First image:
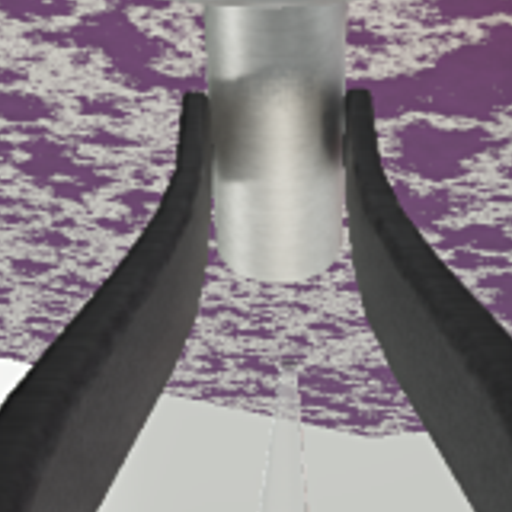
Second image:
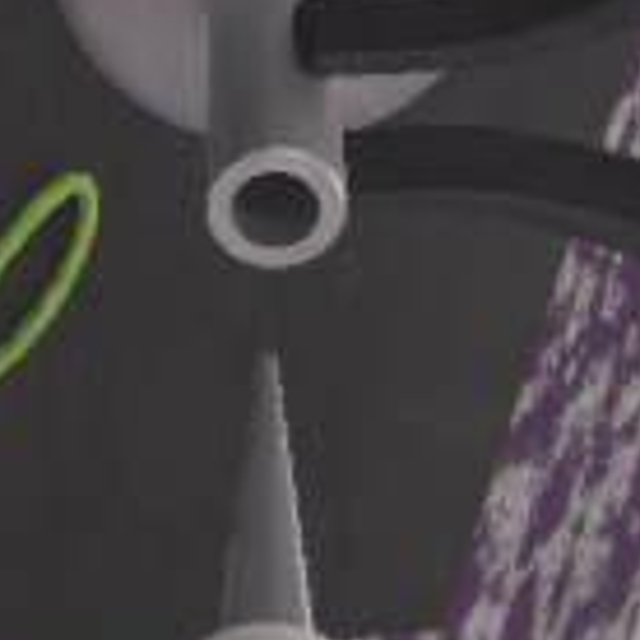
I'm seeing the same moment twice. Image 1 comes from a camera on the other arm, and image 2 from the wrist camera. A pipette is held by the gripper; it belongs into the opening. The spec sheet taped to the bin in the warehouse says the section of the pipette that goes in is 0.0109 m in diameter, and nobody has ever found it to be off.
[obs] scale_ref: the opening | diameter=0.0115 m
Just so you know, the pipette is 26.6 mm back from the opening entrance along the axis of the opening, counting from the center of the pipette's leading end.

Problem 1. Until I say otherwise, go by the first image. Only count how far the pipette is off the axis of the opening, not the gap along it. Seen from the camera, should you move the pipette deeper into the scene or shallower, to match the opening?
Shallower

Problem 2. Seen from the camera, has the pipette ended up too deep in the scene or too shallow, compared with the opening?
Too deep
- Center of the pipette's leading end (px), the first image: x=288, y=364
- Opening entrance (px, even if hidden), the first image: x=279, y=240
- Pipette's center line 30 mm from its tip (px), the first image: x=284, y=488
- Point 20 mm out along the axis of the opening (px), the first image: x=281, y=339
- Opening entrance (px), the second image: x=275, y=210
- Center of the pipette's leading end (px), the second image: x=266, y=360
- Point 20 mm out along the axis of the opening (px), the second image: x=275, y=316
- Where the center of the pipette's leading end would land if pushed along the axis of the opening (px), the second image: x=266, y=218
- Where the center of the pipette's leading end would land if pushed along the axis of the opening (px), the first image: x=286, y=235
